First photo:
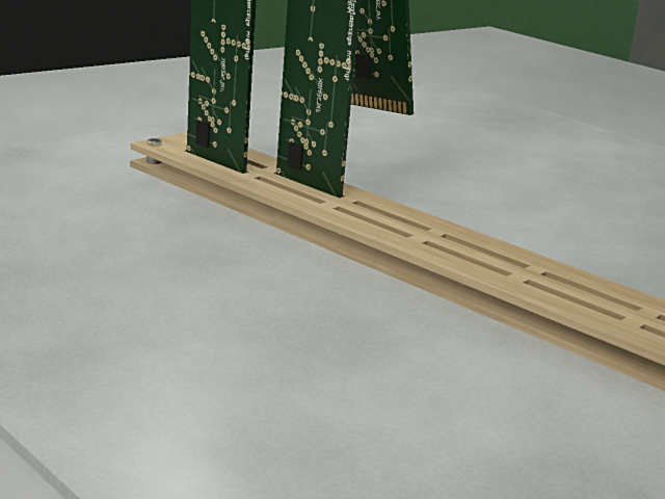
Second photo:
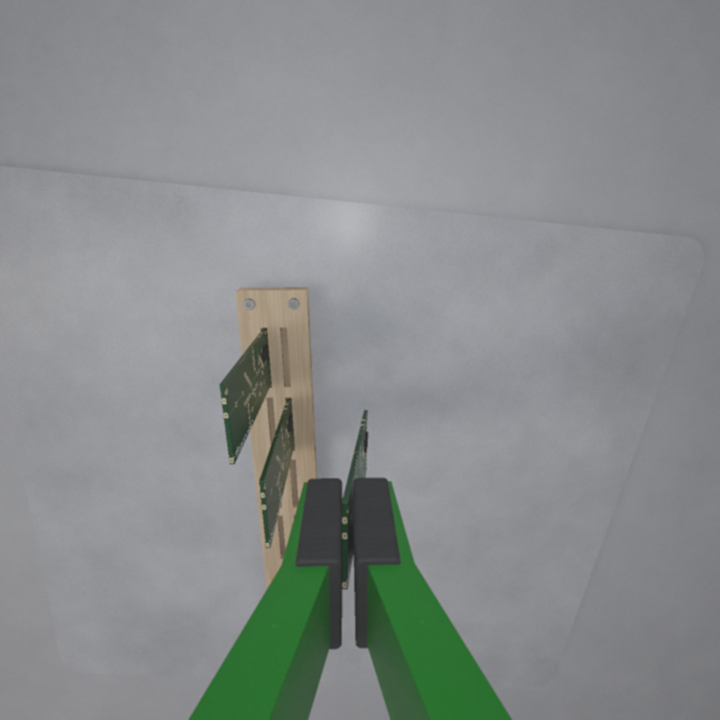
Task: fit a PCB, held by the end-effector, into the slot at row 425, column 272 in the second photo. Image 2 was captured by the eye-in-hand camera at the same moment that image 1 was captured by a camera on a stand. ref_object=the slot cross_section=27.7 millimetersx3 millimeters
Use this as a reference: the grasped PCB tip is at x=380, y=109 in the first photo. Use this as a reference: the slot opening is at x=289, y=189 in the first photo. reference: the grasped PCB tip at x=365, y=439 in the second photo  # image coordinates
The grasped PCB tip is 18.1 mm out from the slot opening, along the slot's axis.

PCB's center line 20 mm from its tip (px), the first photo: x=376, y=47
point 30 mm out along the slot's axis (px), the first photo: x=296, y=91
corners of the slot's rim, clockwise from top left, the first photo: x=253, y=177, x=260, y=176, x=327, y=201, x=320, y=203
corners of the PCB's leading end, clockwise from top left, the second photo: x=364, y=409, x=367, y=409, x=367, y=467, x=363, y=467
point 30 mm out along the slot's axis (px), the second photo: x=258, y=461
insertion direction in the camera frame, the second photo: [-0.03, -0.33, 0.94]
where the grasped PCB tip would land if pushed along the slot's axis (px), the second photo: x=363, y=419
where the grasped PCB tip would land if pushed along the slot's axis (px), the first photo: x=374, y=163

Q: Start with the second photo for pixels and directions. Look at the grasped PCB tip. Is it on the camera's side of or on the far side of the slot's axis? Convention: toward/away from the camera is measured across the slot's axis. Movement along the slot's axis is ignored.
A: camera's side

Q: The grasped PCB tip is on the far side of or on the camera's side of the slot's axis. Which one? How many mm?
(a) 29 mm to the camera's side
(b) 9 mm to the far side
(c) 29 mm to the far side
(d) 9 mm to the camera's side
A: d

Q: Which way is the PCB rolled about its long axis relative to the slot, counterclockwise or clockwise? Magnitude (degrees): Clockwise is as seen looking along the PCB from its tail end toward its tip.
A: 1° clockwise

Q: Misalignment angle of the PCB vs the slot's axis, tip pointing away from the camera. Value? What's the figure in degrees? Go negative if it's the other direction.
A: 4

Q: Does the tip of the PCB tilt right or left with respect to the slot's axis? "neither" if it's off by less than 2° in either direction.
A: right

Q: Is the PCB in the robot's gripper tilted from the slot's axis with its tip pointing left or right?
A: right

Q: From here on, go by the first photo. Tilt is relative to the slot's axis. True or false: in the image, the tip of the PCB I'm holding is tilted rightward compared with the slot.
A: True

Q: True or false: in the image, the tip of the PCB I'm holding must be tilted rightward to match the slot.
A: False
